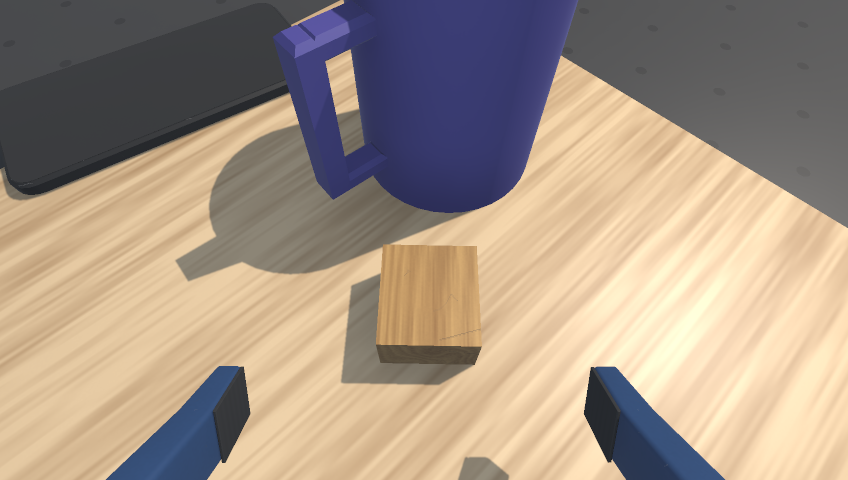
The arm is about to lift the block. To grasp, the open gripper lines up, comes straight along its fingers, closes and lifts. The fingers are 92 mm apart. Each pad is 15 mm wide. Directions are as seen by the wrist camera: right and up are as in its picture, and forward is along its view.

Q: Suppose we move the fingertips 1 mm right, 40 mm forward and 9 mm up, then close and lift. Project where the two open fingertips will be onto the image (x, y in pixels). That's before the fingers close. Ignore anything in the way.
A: (292, 328) and (549, 329)

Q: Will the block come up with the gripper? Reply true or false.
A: true

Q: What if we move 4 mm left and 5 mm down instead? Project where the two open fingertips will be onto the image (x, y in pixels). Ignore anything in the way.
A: (232, 407) and (572, 407)

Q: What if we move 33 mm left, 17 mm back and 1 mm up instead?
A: (78, 412) and (473, 412)
